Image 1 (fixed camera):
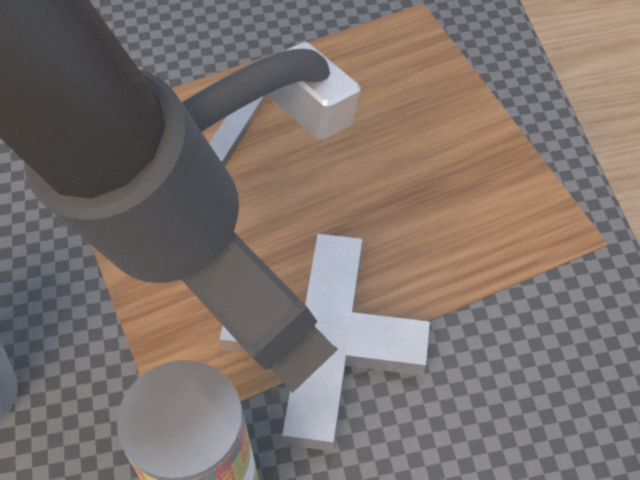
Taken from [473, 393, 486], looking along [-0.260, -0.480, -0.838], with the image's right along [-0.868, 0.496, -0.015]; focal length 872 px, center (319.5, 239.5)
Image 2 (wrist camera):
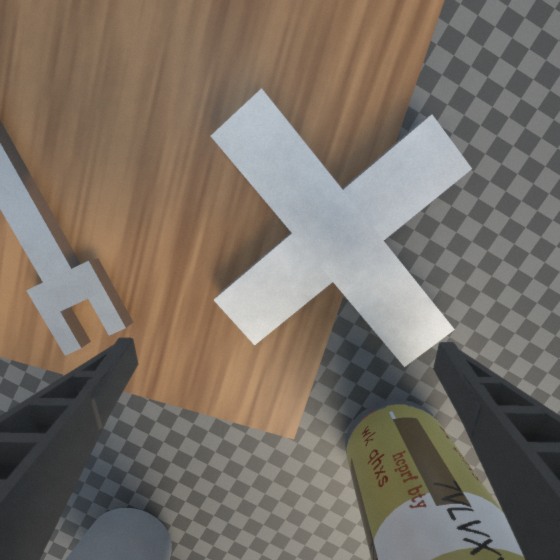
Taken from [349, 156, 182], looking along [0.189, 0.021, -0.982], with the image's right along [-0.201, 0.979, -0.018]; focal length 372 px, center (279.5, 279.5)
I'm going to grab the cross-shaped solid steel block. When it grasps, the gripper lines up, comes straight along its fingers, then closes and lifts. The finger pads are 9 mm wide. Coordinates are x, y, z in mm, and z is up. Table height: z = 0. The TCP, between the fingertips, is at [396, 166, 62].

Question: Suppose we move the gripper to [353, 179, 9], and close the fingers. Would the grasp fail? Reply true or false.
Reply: false
